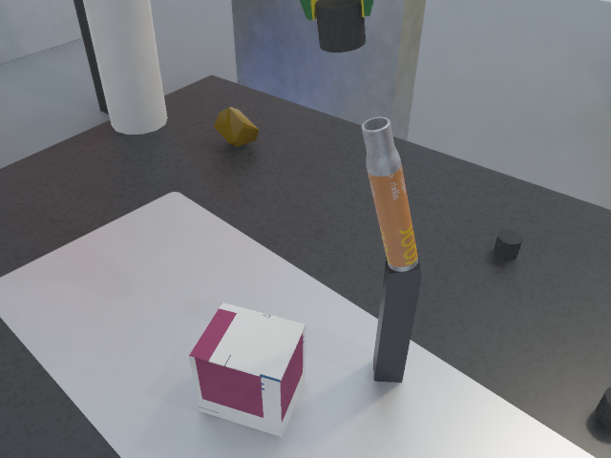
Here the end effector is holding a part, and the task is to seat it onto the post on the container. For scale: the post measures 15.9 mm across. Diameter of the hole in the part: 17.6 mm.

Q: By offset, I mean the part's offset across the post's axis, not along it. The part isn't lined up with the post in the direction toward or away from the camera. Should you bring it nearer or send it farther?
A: Nearer
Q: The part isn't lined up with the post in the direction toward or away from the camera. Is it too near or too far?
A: Too far
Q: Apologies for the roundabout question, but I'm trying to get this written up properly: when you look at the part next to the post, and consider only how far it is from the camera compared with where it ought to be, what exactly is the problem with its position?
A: It's too far from the camera
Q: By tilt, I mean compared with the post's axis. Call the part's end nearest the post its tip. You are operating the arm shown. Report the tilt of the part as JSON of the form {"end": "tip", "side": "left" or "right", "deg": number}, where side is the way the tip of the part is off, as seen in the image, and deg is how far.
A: {"end": "tip", "side": "left", "deg": 7.5}
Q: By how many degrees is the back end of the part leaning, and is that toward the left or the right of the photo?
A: 7.5°, toward the right.
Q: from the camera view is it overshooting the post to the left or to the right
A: to the left
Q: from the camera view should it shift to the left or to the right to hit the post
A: to the right
